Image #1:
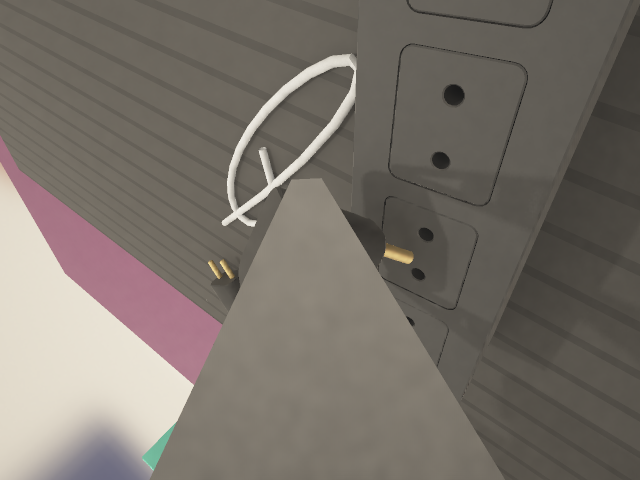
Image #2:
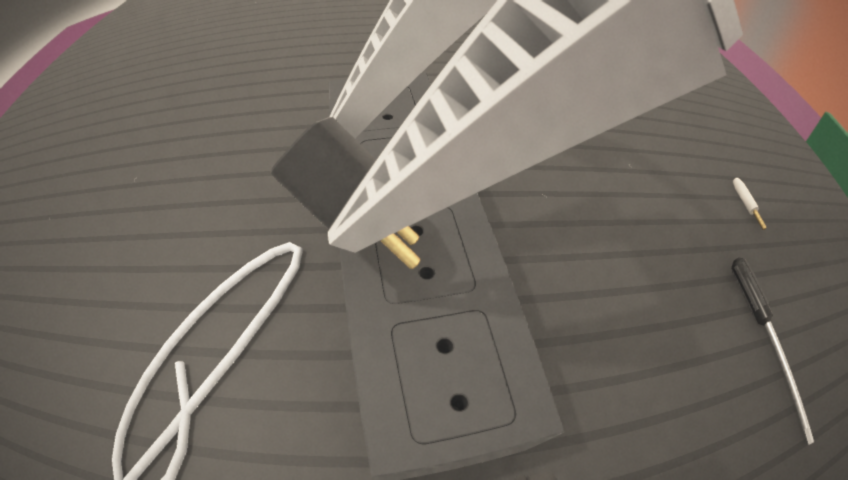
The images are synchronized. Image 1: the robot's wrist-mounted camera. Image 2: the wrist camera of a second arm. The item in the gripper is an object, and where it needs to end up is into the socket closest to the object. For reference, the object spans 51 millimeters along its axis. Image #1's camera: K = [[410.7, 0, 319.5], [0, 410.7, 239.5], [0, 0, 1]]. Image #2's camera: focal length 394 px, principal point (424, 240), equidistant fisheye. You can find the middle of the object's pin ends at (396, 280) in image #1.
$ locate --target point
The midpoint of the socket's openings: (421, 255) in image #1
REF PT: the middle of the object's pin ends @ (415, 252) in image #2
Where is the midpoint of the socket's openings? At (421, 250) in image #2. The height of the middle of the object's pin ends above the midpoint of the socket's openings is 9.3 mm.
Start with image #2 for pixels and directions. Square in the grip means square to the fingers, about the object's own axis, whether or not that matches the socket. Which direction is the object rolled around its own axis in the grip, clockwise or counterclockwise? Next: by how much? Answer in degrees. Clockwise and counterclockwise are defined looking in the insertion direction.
Counterclockwise, 11°
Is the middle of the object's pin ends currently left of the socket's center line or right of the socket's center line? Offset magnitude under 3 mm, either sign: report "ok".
ok
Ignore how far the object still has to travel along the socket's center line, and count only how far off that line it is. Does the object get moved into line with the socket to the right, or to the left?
right
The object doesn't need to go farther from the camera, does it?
Yes, it does.
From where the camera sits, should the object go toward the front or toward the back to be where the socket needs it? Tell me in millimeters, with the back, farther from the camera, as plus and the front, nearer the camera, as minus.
+7.4 mm
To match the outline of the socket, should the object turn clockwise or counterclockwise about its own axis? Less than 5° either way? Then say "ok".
ok
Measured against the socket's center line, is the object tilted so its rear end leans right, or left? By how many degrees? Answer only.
Left, 47°
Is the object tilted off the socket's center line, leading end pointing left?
No
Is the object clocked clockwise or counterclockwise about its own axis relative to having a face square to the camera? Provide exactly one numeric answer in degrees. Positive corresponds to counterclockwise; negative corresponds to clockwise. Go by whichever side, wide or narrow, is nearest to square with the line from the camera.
-16
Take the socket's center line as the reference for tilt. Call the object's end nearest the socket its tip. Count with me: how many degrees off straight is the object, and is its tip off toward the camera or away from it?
29 degrees, toward the camera.
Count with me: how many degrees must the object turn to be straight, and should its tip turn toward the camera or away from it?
29 degrees, away from the camera.
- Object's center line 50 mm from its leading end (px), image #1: (262, 241)
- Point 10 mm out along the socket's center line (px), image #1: (407, 273)
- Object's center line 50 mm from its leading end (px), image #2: (305, 145)
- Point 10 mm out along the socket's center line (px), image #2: (422, 233)
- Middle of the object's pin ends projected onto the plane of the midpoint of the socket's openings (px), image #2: (414, 267)
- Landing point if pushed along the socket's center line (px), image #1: (409, 265)
